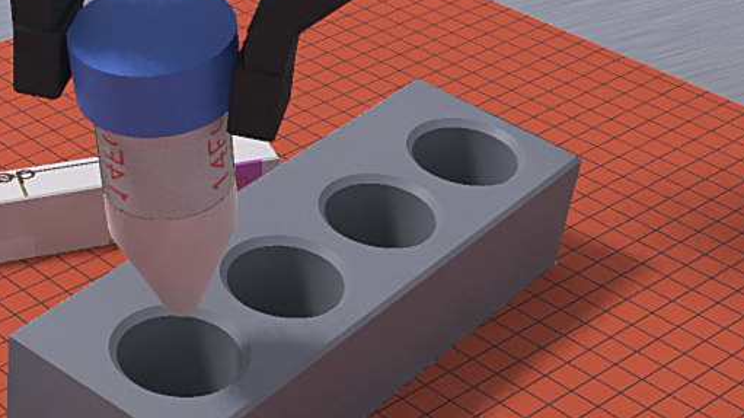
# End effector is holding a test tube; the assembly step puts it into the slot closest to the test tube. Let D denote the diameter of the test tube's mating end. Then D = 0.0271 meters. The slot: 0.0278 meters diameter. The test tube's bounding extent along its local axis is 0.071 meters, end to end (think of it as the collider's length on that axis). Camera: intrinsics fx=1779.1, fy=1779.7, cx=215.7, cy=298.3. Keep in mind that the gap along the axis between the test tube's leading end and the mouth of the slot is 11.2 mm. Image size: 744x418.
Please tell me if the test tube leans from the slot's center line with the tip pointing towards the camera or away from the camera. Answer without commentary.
Away
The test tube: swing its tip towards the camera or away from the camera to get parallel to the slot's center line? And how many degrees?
Towards, 3 degrees
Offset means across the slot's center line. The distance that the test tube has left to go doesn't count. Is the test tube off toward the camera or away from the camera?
away from the camera
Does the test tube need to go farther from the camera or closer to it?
Closer to the camera, by 1 mm.
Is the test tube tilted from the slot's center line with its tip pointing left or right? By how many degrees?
Right, 9 degrees
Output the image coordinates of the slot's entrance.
(180, 349)
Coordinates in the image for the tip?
(182, 306)
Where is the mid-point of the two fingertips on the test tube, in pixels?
(152, 95)
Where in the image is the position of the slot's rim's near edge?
(175, 391)
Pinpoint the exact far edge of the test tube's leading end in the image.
(183, 295)
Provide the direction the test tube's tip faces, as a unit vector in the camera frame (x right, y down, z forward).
[0.07, 0.75, 0.66]
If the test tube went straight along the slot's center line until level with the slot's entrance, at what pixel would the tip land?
(179, 345)
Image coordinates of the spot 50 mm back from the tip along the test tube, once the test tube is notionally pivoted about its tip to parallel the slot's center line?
(202, 110)
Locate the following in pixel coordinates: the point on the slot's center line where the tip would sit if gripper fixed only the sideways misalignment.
(184, 309)
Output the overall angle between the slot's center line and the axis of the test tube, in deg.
10 degrees
